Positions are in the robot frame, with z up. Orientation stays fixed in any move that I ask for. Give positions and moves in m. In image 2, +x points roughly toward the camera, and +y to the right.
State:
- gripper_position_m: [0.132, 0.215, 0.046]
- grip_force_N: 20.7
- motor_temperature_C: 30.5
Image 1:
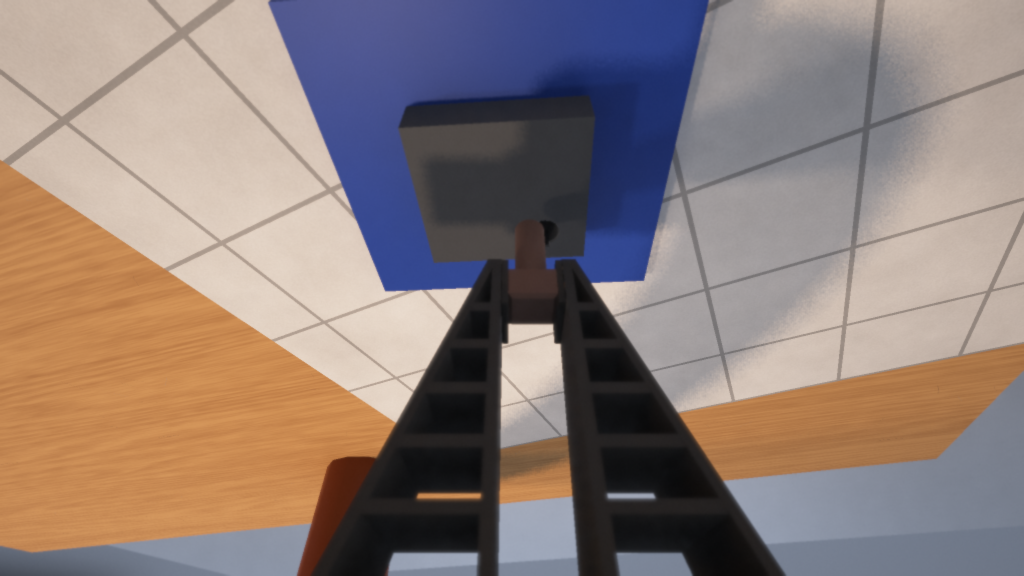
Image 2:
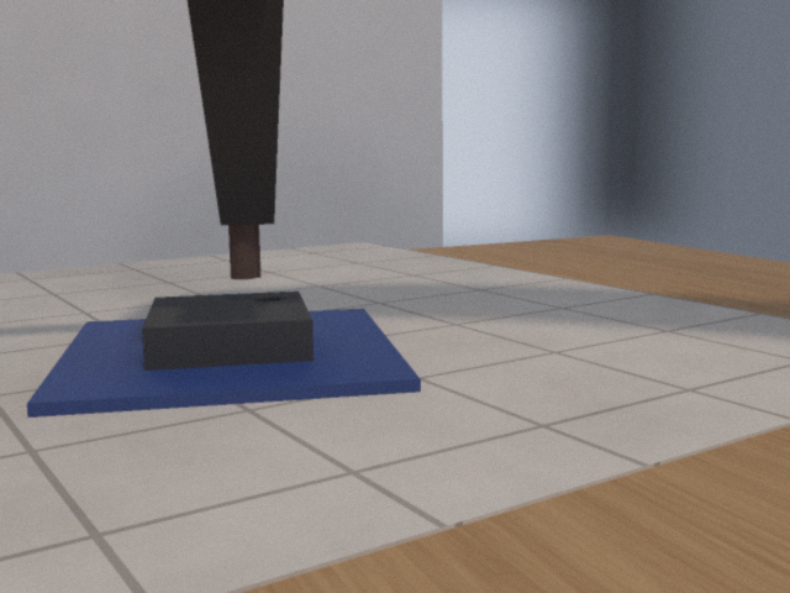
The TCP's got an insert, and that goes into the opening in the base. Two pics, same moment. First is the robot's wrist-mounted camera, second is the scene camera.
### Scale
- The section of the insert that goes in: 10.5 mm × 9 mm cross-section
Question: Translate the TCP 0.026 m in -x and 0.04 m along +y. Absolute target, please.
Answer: [0.106, 0.255, 0.046]
